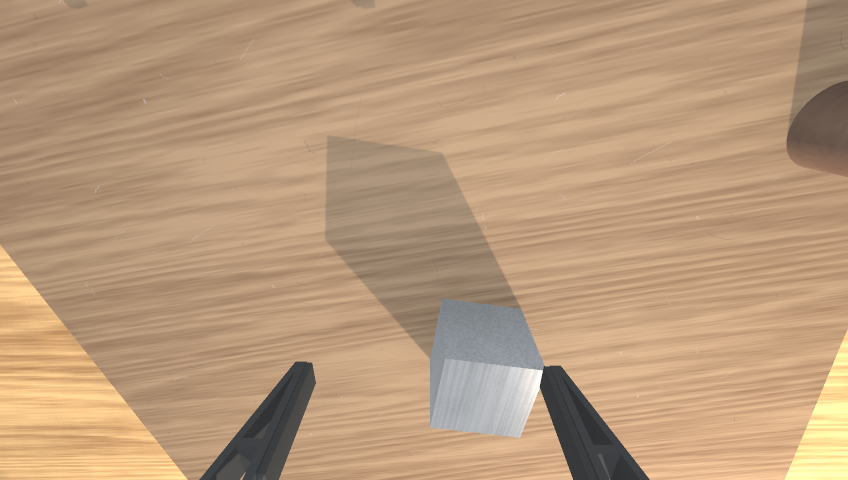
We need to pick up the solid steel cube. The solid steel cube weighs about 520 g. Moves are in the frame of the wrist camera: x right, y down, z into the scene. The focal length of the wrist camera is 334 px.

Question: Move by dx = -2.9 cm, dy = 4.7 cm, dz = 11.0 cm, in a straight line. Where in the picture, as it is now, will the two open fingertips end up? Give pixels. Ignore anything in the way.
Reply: (324, 378) and (439, 380)

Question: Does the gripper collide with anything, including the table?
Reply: Yes

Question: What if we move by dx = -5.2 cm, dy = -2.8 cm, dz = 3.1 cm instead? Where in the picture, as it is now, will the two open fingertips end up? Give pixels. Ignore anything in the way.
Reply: (217, 278) and (394, 280)

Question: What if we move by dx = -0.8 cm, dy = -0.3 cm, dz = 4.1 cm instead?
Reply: (326, 329) and (492, 331)

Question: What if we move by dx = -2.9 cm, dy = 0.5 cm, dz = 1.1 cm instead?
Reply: (244, 374) and (450, 377)

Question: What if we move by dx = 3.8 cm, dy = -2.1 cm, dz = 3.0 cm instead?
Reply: (427, 295) and (606, 297)

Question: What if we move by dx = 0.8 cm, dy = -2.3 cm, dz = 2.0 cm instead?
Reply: (351, 293) and (543, 296)

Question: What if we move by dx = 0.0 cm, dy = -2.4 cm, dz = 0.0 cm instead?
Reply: (314, 299) and (541, 302)
